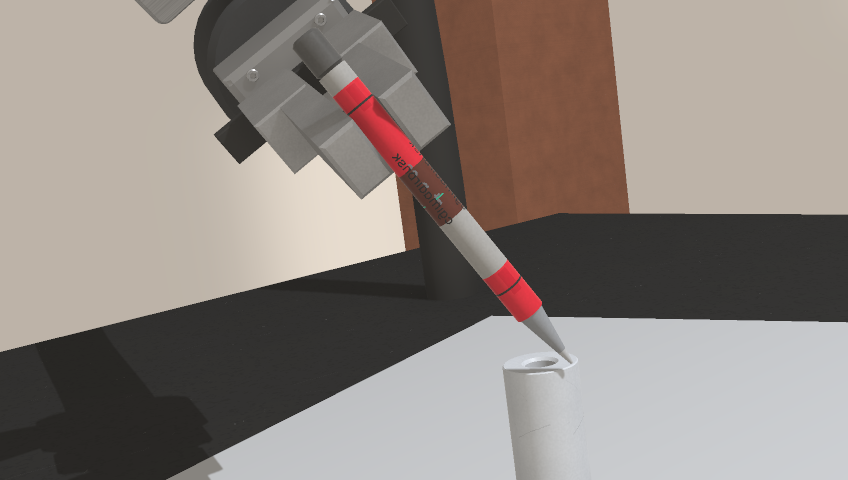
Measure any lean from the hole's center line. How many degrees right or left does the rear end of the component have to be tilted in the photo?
31° right.
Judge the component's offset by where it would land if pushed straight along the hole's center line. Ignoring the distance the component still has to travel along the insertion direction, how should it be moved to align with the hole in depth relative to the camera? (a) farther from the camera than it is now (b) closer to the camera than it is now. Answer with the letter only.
a
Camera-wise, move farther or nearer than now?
Farther
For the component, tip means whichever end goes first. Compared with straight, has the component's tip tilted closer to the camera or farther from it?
Farther from the camera.
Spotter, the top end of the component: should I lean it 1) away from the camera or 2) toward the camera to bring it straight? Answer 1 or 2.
1
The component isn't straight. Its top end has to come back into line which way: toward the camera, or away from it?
away
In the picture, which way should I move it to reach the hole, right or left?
left
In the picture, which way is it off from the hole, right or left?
right
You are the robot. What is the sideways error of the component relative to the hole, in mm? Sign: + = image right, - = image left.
+10 mm
